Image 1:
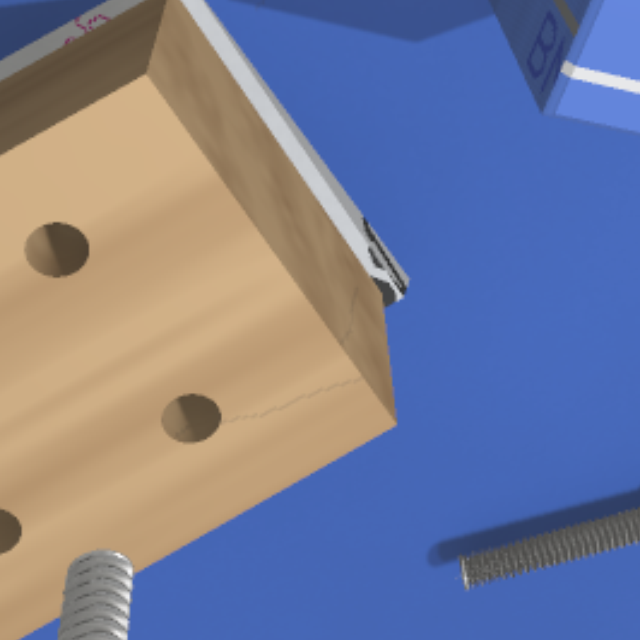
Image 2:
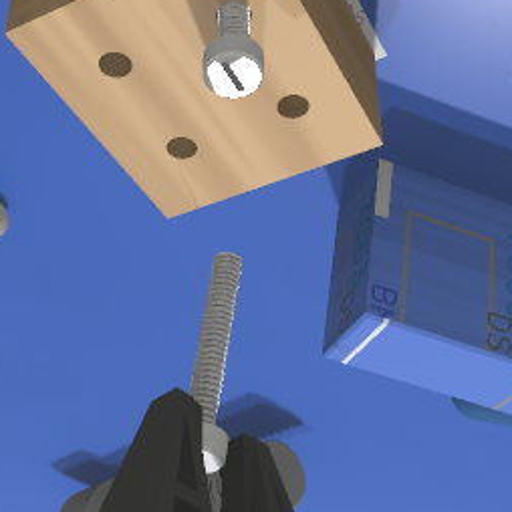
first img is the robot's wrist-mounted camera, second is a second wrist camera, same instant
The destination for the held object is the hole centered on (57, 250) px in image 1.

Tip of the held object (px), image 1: (100, 570)
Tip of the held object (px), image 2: (228, 259)
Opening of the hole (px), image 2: (293, 106)
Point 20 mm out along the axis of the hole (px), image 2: (296, 215)
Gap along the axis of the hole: 23.3 mm
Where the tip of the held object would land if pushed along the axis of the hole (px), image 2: (229, 133)
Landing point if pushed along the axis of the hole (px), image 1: (143, 345)

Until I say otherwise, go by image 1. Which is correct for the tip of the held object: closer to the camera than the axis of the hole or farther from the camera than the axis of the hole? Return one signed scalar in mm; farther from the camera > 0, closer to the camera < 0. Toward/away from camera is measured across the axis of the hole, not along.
+6.9

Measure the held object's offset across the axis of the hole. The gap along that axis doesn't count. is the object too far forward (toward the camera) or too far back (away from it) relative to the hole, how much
too far back, 6.9 mm

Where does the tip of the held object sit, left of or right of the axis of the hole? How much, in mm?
Right, 7.9 mm

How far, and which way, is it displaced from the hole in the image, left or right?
7.9 mm right

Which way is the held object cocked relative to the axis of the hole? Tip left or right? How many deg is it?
Left, 4°

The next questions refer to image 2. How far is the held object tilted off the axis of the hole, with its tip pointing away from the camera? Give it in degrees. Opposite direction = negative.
-1

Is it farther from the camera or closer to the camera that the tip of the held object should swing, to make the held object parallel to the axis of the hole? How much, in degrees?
Farther, 1°

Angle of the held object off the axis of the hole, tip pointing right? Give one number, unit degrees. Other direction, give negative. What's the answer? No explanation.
+8

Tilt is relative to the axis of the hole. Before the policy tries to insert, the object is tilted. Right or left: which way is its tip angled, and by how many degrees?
Right, 8 degrees
